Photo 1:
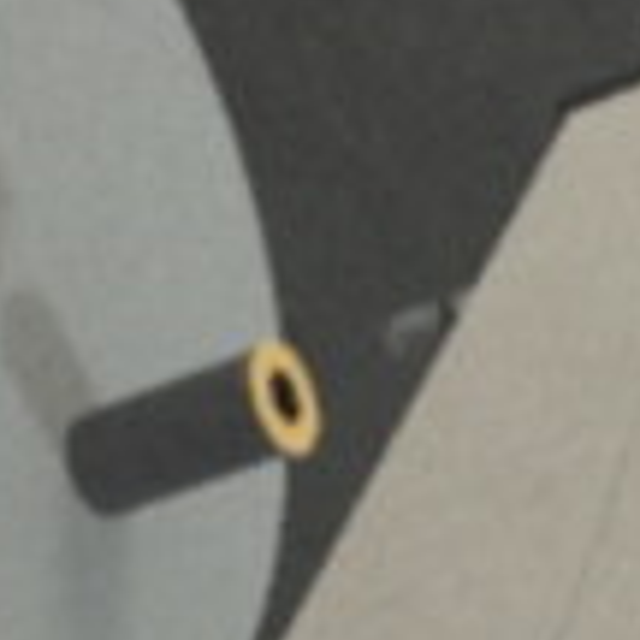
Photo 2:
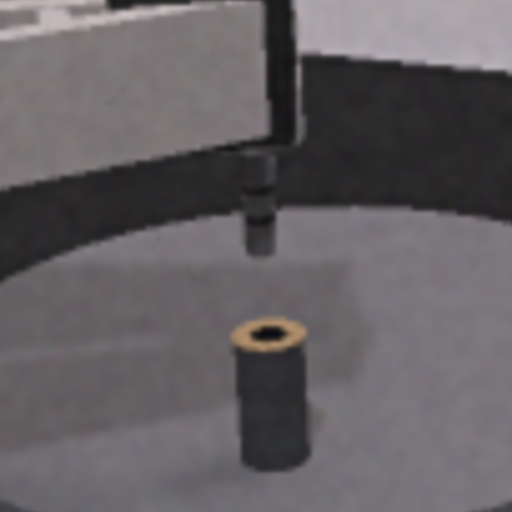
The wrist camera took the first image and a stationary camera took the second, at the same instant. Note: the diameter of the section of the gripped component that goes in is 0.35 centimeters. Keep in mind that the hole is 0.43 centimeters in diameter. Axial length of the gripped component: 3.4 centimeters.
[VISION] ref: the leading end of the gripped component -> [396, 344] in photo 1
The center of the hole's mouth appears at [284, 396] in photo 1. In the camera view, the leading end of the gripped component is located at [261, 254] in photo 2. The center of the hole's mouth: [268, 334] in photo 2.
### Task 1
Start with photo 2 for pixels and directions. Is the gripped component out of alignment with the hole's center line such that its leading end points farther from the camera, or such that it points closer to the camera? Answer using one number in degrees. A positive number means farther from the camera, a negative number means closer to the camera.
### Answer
-0.1
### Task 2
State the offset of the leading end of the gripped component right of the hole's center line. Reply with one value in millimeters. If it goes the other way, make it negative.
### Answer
-0.3
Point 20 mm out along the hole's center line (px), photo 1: [543, 299]
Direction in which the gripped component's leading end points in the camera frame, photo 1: [-0.91, 0.37, 0.19]
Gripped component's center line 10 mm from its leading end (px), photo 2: [256, 170]
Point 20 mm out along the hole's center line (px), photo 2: [258, 168]
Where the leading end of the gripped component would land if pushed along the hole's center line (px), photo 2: [265, 331]
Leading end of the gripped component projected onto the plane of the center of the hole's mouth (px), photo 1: [276, 389]
